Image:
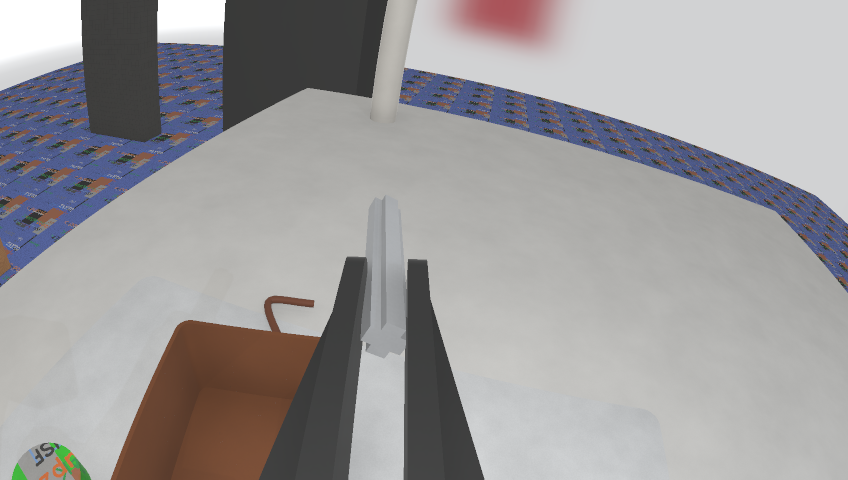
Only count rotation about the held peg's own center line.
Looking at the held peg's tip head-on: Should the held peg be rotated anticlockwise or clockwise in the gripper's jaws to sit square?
clockwise
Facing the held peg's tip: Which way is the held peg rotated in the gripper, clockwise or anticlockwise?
anticlockwise
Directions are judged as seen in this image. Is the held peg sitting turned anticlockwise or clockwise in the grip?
clockwise
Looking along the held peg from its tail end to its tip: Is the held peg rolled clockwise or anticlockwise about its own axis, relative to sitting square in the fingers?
clockwise
